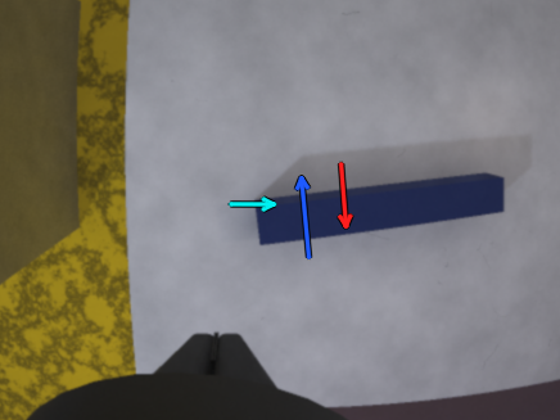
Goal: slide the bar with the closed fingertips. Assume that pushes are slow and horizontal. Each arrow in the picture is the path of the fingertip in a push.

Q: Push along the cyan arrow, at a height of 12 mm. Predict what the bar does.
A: It slides along with almost no turn.
